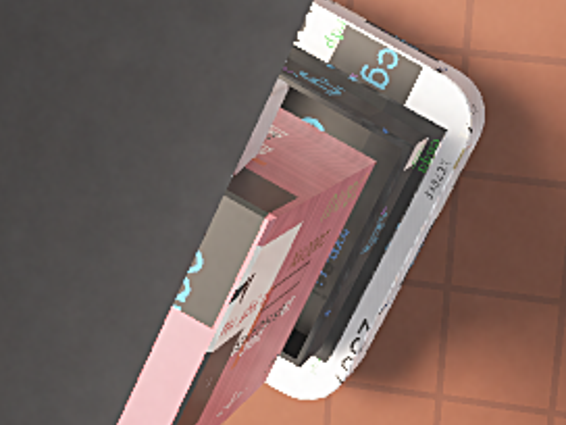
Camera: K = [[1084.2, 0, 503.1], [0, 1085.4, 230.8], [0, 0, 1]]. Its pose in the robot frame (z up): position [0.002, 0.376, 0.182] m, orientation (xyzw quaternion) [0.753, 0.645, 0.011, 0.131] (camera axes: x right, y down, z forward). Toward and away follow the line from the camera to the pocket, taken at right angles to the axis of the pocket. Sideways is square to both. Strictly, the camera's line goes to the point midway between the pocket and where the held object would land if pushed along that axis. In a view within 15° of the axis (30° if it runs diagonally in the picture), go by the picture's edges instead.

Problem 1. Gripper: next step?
It's lined up and straight, so guide it straight in.

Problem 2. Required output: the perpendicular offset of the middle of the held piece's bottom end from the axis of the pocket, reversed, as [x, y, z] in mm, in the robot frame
[0.2, 0.3, 0.0]

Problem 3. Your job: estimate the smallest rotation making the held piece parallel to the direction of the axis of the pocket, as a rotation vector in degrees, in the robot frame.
[0, 0, 0]

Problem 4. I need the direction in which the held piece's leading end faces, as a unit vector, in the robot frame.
[0.00, 0.00, -1.00]

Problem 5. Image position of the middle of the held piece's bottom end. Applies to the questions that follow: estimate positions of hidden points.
[242, 229]

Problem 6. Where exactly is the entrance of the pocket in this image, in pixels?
[272, 215]

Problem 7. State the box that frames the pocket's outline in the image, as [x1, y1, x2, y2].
[150, 62, 402, 359]

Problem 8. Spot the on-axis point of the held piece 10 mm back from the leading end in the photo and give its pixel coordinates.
[213, 245]

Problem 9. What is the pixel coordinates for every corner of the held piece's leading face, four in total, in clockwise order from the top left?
[217, 75], [372, 162], [265, 376], [120, 293]

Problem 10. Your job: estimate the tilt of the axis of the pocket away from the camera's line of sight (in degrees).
24

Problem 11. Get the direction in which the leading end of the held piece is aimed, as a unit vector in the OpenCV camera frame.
[0.15, -0.21, 0.97]

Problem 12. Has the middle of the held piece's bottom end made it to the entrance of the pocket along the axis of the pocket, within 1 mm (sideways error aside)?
no

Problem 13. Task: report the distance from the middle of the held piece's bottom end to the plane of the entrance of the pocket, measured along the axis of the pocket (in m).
0.0114

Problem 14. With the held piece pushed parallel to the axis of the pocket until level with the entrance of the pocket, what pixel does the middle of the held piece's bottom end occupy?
[270, 214]
